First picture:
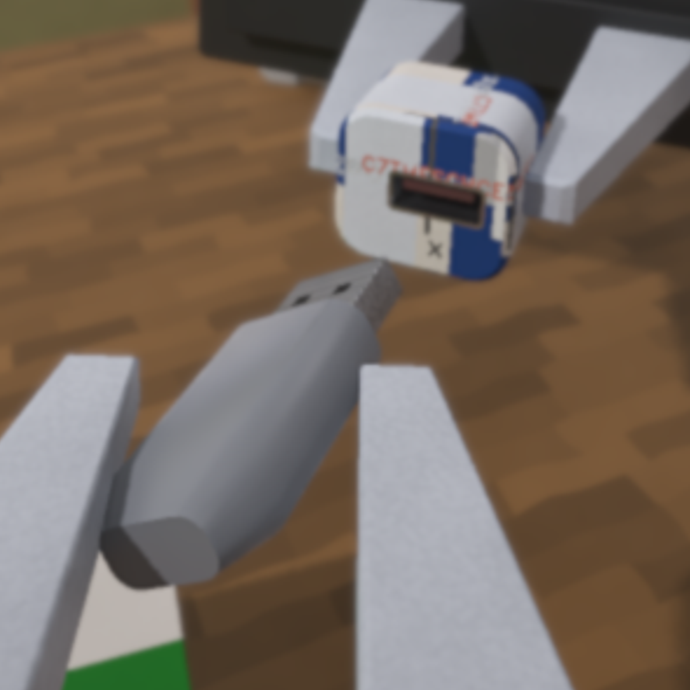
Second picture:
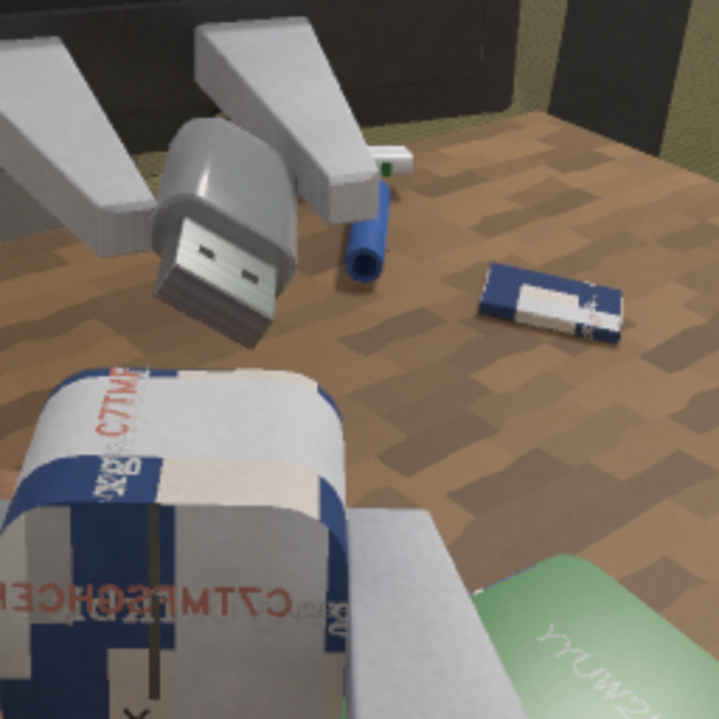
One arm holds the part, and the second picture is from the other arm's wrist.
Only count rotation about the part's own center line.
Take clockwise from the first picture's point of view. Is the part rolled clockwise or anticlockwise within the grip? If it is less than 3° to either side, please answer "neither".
anticlockwise

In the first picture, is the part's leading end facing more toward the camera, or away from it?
away

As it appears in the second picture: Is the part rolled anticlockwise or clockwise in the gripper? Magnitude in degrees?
clockwise, 30°

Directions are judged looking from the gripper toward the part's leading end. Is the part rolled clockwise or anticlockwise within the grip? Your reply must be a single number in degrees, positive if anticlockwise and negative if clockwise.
30

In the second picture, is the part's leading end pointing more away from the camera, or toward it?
toward
